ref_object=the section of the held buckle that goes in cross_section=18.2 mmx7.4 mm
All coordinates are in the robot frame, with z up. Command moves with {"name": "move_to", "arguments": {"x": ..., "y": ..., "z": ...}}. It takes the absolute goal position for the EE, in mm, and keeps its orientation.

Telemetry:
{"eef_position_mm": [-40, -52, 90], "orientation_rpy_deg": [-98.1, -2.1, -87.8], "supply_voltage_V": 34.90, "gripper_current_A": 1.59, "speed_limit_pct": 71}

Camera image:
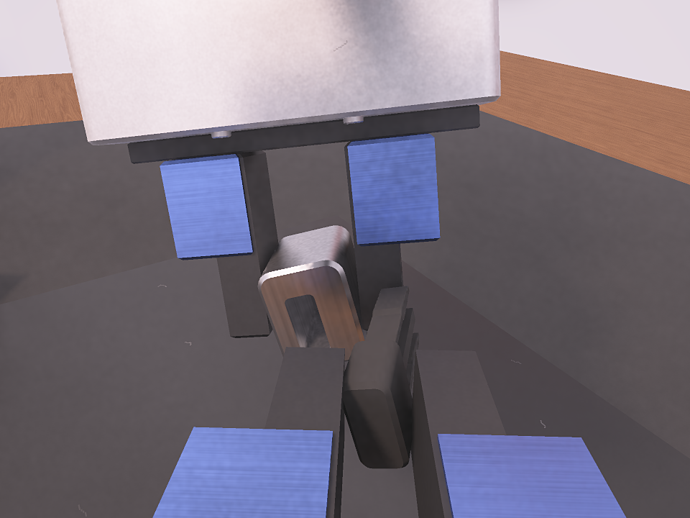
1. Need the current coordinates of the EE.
[-40, -52, 90]
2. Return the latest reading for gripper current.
1.59 A
